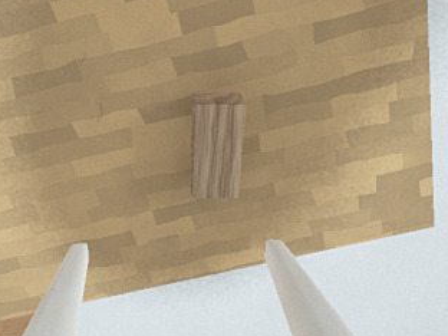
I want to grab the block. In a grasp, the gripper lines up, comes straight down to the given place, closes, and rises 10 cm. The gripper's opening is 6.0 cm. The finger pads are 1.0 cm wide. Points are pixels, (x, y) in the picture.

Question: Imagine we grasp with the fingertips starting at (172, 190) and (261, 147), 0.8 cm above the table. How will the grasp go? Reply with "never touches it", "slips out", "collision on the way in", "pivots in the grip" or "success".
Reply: success
